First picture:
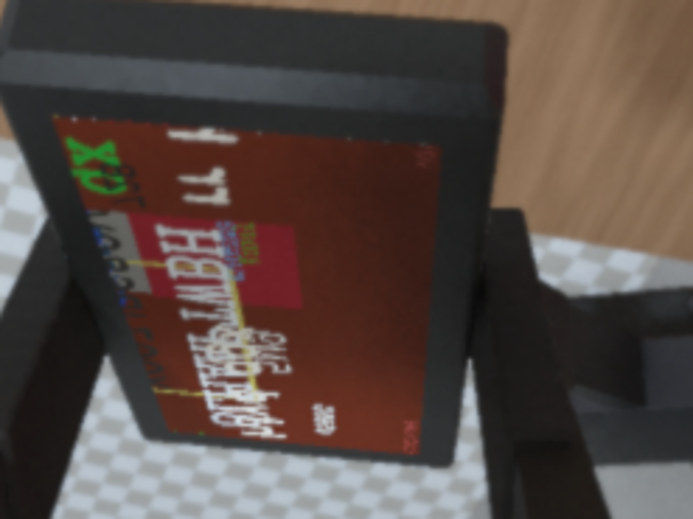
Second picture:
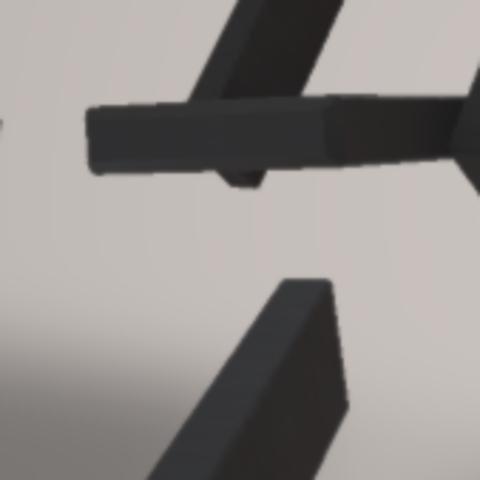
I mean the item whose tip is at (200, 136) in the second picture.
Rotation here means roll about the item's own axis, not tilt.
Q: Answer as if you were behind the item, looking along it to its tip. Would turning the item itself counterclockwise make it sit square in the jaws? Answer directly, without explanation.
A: yes

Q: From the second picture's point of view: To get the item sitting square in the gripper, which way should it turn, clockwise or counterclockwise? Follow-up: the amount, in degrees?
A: clockwise, 6°

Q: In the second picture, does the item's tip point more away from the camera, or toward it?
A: toward

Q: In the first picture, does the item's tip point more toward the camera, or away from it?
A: away
